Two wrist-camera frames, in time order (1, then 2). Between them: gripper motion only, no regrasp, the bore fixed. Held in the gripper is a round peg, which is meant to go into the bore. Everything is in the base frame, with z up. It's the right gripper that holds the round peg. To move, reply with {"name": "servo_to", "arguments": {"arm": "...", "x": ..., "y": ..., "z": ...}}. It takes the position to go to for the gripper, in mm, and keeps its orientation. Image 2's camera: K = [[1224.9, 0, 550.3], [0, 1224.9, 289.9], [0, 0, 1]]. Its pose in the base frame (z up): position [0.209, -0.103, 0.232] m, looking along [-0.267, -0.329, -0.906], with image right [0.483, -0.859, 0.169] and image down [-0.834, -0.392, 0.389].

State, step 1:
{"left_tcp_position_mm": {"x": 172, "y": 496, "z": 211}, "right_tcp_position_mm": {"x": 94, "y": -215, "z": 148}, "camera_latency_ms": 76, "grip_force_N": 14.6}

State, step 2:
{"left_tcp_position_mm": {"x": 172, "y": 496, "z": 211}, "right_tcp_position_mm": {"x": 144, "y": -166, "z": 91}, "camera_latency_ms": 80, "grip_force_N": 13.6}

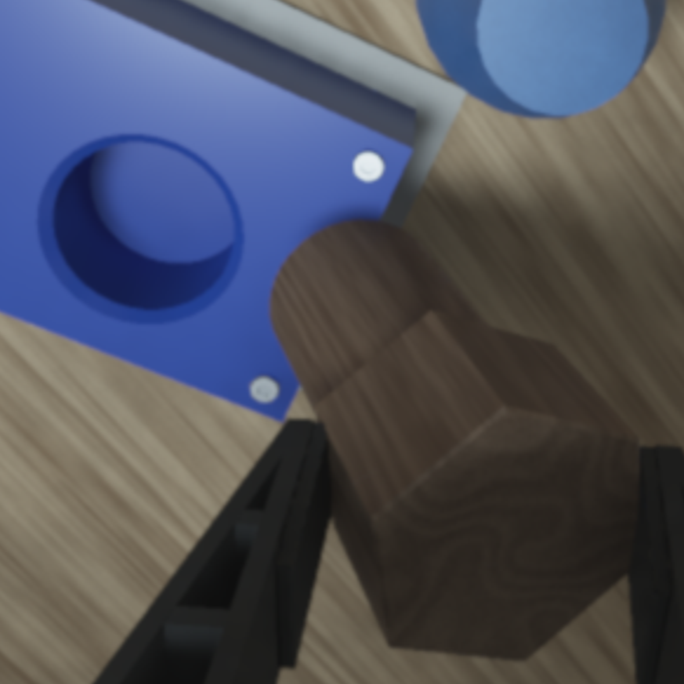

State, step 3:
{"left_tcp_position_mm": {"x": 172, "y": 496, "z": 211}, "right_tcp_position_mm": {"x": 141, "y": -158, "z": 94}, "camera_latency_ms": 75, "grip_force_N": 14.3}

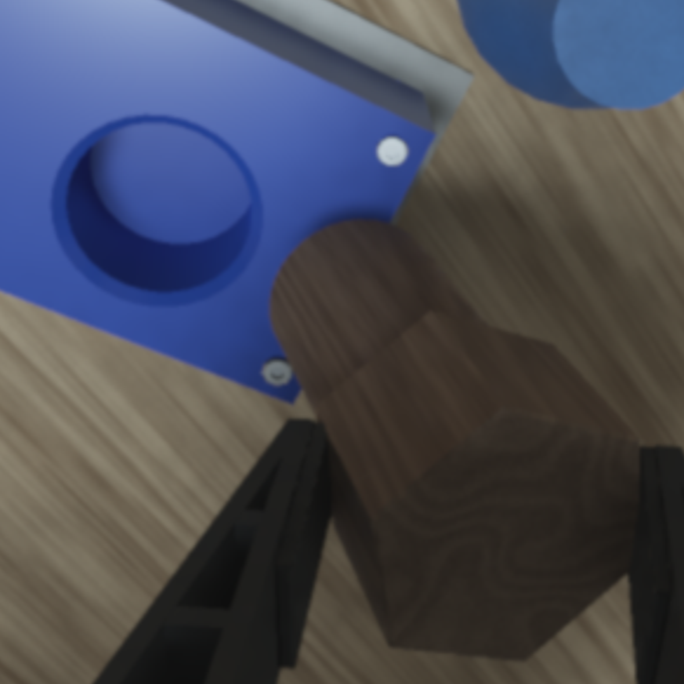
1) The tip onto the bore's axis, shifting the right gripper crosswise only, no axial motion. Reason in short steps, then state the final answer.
Now at {"x": 141, "y": -158, "z": 94}
Move by {"x": -2, "y": 34, "z": 0}
x: 141 - 2 = 139
y: -158 + 34 = -124
z: 94 + 0 = 94
Final answer: {"name": "servo_to", "arguments": {"arm": "right", "x": 139, "y": -124, "z": 94}}
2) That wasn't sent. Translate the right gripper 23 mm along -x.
{"name": "servo_to", "arguments": {"arm": "right", "x": 118, "y": -158, "z": 94}}
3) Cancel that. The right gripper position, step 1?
{"x": 94, "y": -215, "z": 148}
